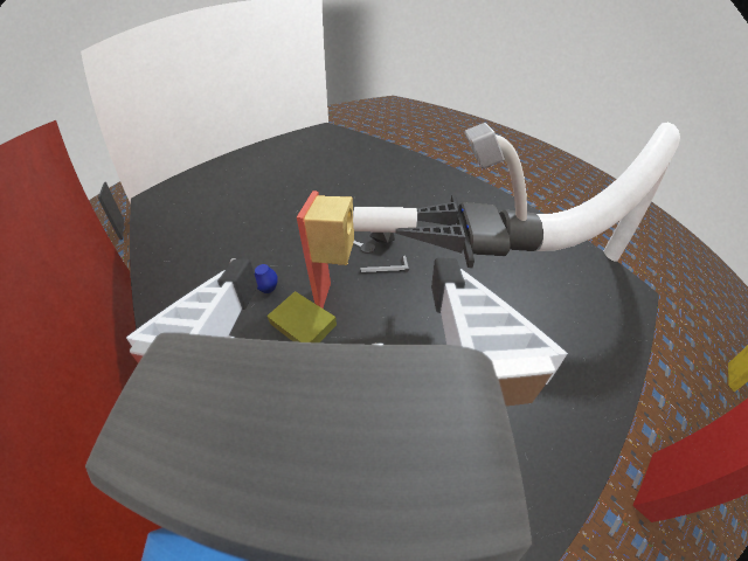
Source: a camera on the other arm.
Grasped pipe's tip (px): [355, 219]
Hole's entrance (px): [349, 221]
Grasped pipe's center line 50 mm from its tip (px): [399, 220]
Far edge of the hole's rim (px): [351, 221]
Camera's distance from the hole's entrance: 34.4 cm
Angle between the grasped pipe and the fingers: 0 deg
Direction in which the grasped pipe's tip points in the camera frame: [-1.00, -0.04, 0.09]
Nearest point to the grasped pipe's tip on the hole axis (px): [356, 221]
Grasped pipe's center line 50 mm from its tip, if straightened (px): [398, 222]
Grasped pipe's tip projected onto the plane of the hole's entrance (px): [347, 218]
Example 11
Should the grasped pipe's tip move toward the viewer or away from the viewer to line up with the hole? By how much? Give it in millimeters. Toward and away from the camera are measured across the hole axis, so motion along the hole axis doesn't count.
Can't tell exactly from this view: probably between 5.0 mm away and 35.0 mm away. I'd look again from closer, or from another side.
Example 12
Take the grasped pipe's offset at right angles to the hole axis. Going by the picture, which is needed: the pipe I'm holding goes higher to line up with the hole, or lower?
lower
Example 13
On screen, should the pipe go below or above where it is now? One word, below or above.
below
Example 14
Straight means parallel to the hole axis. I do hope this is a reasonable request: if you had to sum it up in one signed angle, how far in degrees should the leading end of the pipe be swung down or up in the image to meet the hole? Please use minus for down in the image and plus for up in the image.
+3°
